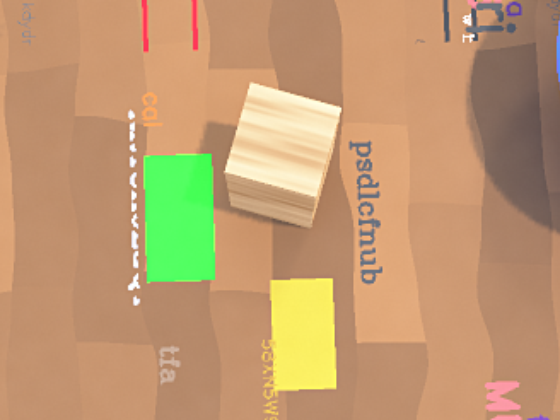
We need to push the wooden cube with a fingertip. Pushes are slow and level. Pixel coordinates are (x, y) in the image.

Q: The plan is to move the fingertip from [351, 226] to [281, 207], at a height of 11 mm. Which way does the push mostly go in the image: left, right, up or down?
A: left

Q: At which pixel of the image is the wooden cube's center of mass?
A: [282, 160]

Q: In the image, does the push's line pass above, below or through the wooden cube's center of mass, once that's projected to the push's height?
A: Below it

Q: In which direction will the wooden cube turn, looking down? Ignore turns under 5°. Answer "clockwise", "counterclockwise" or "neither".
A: clockwise
